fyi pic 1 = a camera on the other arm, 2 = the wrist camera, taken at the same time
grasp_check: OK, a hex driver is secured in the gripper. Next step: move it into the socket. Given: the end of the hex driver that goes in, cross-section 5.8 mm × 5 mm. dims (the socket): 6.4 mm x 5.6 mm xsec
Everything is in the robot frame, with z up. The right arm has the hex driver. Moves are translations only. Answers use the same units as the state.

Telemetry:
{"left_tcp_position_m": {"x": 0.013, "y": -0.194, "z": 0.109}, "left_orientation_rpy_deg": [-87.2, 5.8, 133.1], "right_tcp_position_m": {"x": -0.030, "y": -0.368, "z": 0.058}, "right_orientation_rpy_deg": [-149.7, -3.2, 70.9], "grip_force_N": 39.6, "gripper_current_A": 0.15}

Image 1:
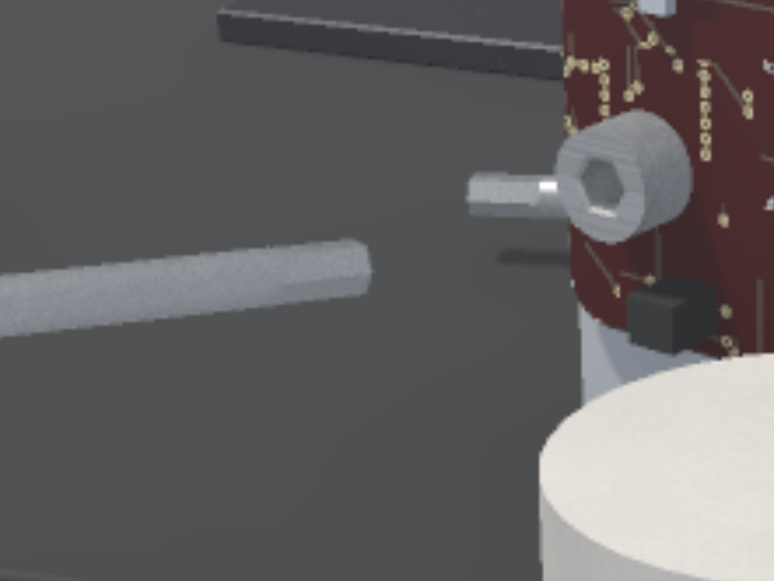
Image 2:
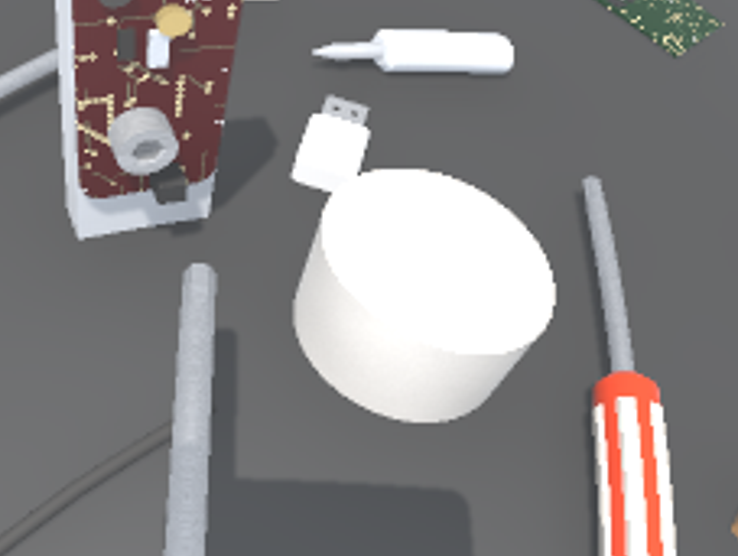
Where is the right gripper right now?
{"x": -0.030, "y": -0.368, "z": 0.058}
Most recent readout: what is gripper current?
0.15 A
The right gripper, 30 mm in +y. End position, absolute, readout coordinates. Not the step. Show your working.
Now at {"x": -0.030, "y": -0.368, "z": 0.058}
Move by {"x": 0.000, "y": 0.030, "z": 0.000}
x: -0.030 + 0.000 = -0.030
y: -0.368 + 0.030 = -0.338
z: 0.058 + 0.000 = 0.058
=> {"x": -0.030, "y": -0.338, "z": 0.058}
